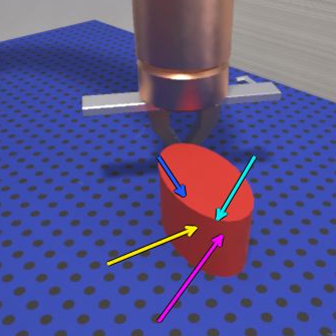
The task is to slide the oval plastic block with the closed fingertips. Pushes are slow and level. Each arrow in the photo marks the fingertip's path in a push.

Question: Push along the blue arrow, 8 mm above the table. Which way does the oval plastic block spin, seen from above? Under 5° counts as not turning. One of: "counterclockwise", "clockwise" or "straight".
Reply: straight

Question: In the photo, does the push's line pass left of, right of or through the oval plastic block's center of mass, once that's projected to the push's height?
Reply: Through it

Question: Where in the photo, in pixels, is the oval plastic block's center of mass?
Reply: [202, 205]

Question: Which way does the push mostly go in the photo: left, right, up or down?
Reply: down

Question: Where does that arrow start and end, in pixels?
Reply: From [158, 157] to [183, 195]
